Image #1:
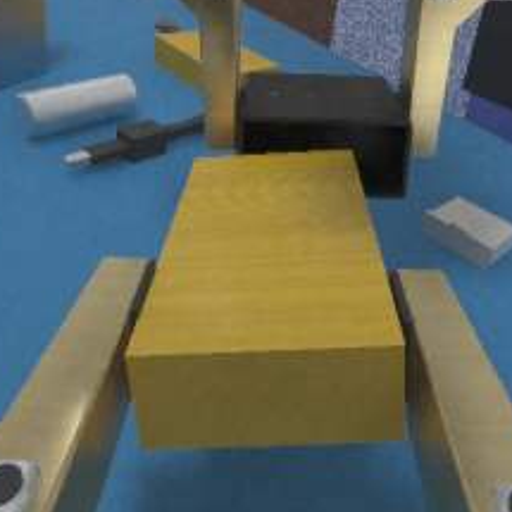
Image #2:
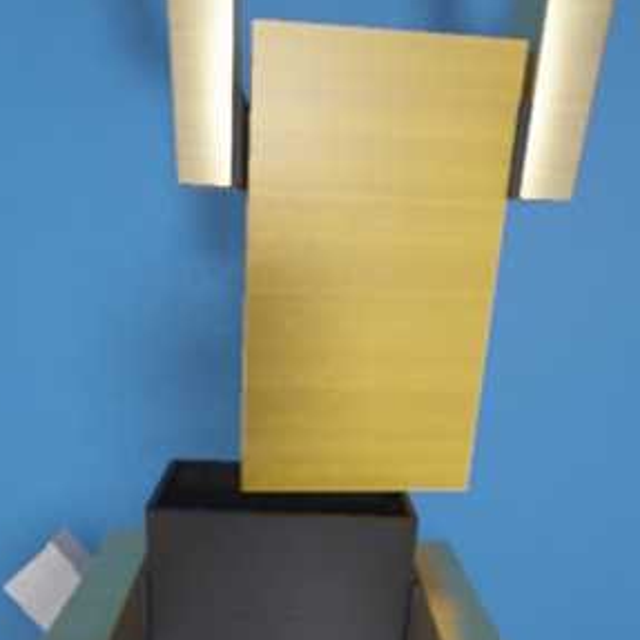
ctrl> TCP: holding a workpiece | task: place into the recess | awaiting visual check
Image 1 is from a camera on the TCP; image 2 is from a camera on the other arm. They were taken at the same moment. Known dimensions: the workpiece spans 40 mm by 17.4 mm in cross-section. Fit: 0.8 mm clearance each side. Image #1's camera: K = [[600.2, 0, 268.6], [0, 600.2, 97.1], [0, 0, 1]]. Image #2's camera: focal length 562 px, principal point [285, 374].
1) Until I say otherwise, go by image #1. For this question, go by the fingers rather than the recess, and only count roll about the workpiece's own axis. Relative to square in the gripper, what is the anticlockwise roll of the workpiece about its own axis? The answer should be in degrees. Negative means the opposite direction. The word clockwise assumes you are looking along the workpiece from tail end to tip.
+6
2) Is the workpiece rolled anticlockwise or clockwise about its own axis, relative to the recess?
anticlockwise
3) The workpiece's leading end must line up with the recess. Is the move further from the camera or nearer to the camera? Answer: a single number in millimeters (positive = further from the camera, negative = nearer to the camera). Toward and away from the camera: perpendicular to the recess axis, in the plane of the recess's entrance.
-6.5
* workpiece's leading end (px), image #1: [275, 184]
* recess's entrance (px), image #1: [323, 158]
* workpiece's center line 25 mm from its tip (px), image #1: [273, 234]
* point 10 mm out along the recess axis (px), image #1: [326, 175]
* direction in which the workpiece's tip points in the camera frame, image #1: [0.03, -0.30, 0.95]
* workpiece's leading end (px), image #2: [347, 469]
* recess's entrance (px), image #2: [283, 486]
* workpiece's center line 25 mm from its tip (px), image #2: [356, 340]
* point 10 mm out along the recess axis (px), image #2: [285, 433]
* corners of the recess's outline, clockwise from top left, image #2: [176, 461], [391, 469], [411, 518], [153, 508]
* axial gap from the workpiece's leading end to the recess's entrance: 0.3 mm
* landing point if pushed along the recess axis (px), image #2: [346, 471]
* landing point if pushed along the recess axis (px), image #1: [275, 184]
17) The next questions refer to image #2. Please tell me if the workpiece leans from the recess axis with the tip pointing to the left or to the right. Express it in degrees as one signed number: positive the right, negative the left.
0
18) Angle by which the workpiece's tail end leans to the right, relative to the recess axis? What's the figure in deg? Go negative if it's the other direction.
0
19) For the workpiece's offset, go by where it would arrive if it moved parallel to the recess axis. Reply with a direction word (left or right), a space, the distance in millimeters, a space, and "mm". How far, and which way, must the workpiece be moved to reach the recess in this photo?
left 11.5 mm
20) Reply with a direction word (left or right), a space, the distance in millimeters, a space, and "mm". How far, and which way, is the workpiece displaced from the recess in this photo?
right 11.5 mm
